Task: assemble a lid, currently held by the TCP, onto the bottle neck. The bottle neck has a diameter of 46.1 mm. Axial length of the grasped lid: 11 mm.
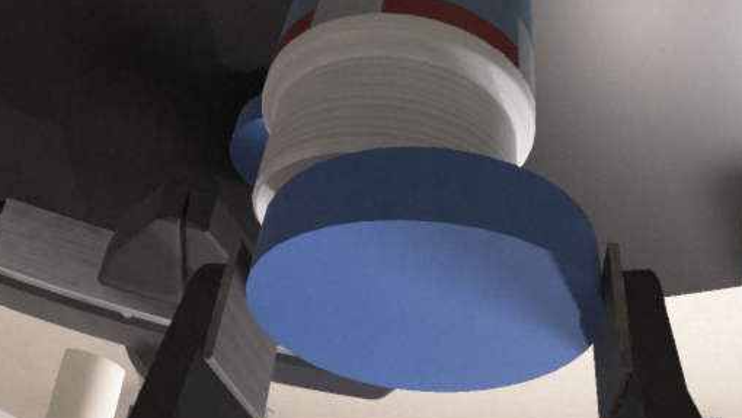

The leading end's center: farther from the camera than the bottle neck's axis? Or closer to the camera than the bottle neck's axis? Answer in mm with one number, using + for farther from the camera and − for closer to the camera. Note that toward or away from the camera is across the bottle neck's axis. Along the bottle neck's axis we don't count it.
-12.2
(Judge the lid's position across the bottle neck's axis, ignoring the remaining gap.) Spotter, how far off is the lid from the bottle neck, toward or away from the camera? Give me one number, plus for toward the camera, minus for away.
+12.2 mm
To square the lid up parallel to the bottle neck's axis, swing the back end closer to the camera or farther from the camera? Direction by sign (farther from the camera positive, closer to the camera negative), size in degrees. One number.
5
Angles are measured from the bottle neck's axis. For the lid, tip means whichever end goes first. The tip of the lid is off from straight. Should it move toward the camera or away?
toward
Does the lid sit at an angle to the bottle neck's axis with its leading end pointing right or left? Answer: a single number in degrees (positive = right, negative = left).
0
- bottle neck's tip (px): (382, 230)
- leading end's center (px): (428, 258)
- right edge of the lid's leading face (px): (591, 271)
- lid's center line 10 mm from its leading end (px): (424, 316)
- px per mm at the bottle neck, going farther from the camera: 2.9
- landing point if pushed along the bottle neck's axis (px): (433, 197)
